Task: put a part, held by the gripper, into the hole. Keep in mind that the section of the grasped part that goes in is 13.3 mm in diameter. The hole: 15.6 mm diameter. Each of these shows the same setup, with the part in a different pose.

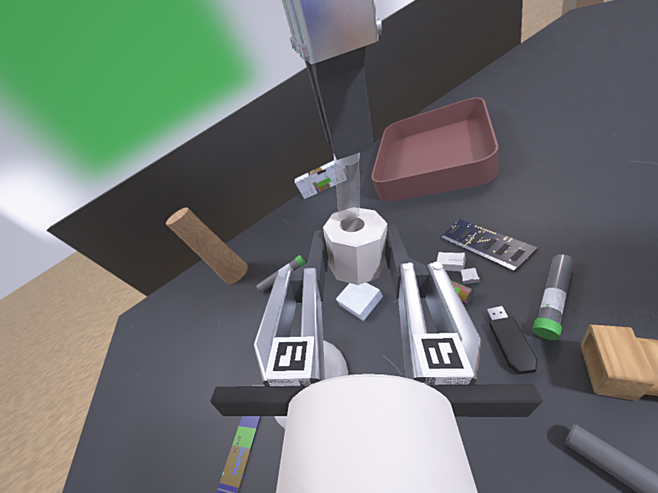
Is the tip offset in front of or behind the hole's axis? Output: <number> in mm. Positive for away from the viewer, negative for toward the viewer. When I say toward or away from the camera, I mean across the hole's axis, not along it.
7

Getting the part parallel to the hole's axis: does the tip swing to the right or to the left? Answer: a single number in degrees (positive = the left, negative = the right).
-1

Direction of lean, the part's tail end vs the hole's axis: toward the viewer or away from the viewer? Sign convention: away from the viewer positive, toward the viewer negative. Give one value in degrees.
-3
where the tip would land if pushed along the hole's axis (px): (349, 217)

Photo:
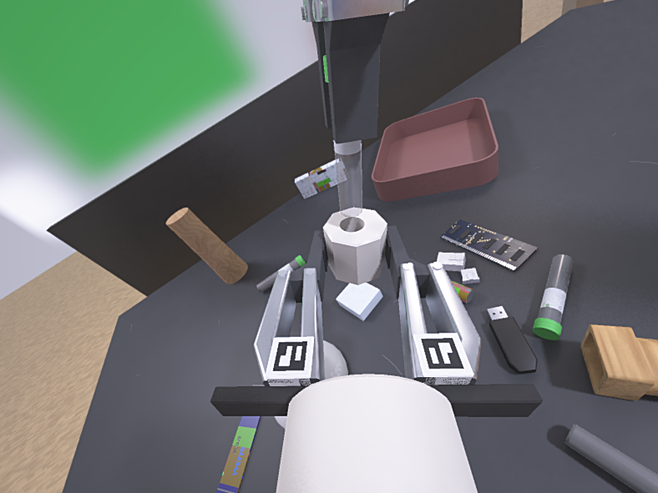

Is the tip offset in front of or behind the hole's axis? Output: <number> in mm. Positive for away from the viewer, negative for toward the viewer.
0

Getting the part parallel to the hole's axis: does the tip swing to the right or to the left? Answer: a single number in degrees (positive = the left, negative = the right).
0

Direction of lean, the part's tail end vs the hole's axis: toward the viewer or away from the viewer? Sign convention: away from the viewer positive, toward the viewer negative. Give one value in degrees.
0
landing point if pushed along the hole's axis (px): (352, 224)

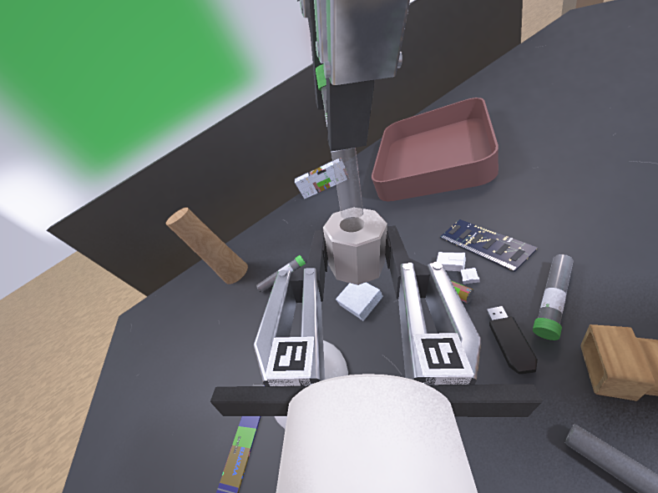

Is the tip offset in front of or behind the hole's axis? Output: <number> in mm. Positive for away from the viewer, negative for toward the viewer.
-2

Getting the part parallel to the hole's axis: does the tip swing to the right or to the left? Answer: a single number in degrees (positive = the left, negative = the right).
5

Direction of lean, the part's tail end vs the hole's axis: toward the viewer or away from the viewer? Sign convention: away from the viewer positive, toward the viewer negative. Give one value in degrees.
20
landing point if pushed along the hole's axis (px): (353, 226)
